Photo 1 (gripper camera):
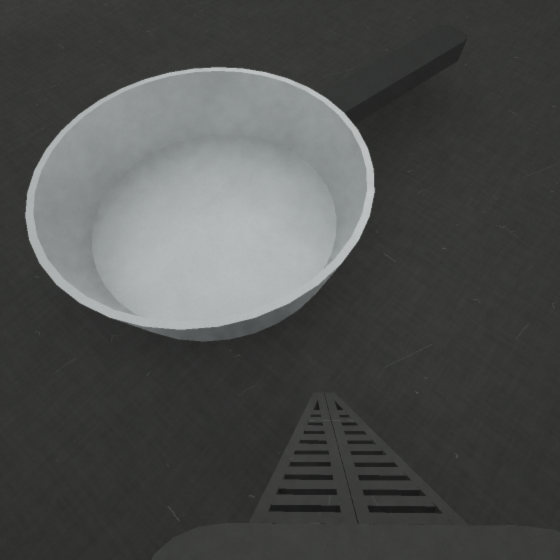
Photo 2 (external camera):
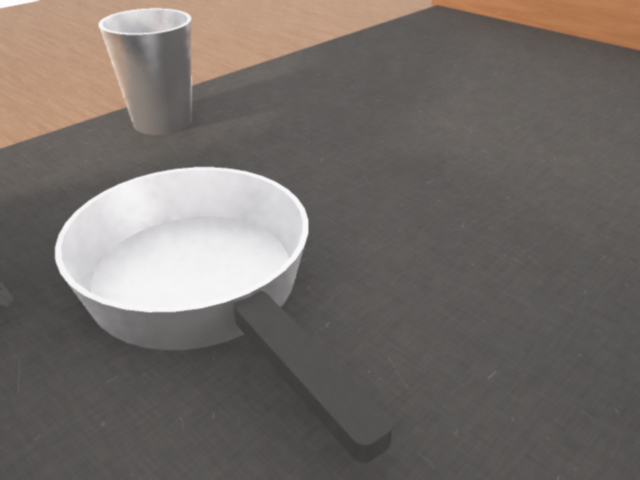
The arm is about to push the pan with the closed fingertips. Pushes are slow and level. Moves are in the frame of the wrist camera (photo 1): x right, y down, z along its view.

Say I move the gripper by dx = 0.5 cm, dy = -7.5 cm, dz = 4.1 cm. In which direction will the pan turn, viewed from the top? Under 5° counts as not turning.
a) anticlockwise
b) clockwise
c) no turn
a

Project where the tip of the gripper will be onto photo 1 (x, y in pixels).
[323, 233]

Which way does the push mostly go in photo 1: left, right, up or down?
up

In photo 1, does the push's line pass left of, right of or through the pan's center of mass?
Right of it
